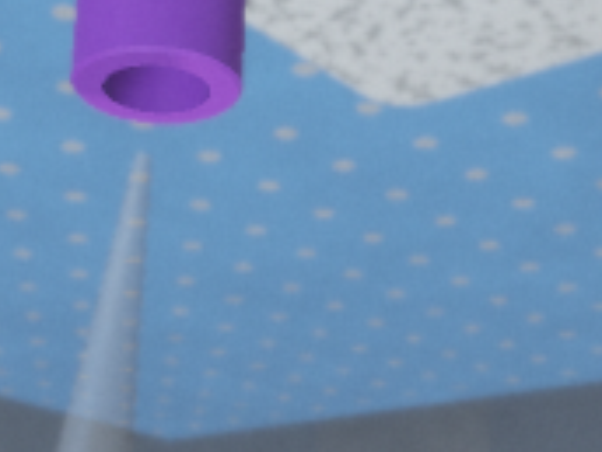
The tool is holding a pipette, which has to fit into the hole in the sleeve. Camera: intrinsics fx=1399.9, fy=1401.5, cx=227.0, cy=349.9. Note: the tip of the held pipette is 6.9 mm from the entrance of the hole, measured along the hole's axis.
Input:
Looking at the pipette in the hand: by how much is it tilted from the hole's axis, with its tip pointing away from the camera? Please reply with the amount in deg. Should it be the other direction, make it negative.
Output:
-1
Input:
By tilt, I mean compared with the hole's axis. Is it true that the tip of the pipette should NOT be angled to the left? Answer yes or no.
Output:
no
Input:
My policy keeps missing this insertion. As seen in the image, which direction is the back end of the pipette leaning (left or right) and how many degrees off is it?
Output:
Left, 6 degrees
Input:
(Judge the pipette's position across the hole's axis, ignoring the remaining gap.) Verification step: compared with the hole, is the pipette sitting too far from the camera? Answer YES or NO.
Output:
NO
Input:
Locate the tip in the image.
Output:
(144, 156)
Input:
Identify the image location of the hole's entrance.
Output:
(156, 90)
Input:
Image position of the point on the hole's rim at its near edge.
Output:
(158, 65)
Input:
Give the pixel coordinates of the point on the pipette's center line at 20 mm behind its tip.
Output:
(107, 379)
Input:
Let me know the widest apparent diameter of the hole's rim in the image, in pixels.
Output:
109 px
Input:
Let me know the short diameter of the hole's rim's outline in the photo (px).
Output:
47 px
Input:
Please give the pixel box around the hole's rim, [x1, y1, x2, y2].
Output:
[102, 65, 210, 113]
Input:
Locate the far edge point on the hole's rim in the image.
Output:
(155, 113)
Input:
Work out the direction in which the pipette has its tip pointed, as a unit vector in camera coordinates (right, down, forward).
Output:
[0.14, -0.96, 0.26]
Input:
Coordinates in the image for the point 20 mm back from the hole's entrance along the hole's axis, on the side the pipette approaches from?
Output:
(144, 306)
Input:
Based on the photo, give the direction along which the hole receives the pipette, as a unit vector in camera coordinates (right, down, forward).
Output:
[0.04, -0.96, 0.26]
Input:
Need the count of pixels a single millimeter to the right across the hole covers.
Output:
11.3
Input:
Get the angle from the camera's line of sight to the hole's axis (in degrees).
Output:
65 degrees
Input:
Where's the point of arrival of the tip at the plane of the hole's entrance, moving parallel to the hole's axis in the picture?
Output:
(148, 83)
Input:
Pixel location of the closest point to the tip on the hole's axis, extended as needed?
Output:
(152, 162)
